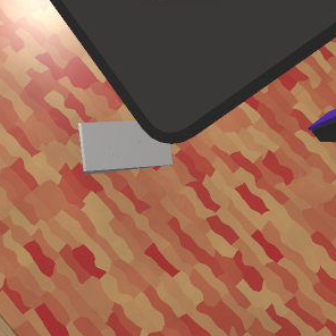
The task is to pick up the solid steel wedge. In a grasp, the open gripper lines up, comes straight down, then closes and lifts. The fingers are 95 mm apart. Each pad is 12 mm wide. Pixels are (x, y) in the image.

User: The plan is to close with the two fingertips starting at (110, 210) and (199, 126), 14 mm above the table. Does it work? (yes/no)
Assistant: no
